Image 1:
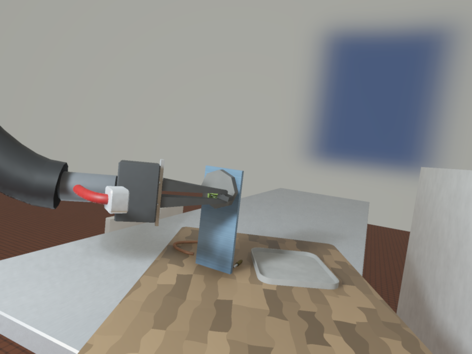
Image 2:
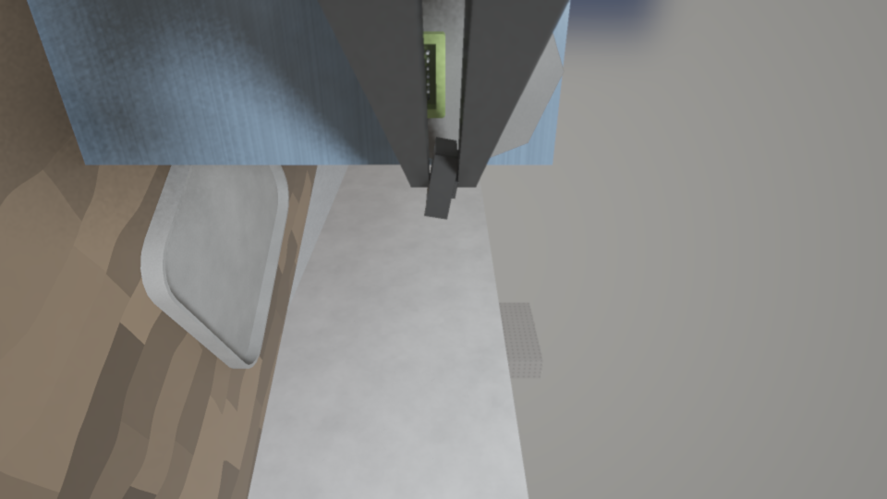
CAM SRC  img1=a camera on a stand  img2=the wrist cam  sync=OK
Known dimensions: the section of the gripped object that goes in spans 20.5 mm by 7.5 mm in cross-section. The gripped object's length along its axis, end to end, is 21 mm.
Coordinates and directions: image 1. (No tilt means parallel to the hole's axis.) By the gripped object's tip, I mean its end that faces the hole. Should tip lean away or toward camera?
toward

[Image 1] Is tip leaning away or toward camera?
away

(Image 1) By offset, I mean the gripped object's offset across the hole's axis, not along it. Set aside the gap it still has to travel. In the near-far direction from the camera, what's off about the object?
It's too near the camera.

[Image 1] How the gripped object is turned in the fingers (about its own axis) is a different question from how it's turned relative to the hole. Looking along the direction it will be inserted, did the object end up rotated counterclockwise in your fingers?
No

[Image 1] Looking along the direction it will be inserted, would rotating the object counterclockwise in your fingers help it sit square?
Yes

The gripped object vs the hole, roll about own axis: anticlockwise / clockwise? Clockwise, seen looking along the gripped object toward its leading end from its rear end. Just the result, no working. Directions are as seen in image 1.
clockwise

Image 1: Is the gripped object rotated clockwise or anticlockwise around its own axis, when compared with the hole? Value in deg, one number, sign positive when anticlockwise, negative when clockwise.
-10
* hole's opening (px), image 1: (214, 196)
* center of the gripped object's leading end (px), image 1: (228, 196)
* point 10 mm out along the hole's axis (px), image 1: (211, 197)
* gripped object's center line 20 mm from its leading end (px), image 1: (223, 197)
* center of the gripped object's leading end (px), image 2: (441, 165)
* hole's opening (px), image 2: (424, 77)
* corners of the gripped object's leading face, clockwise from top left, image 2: (436, 136), (456, 140), (446, 192), (426, 189)
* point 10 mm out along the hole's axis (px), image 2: (423, 83)
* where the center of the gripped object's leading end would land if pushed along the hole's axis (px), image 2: (441, 163)
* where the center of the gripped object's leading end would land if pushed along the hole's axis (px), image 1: (228, 196)
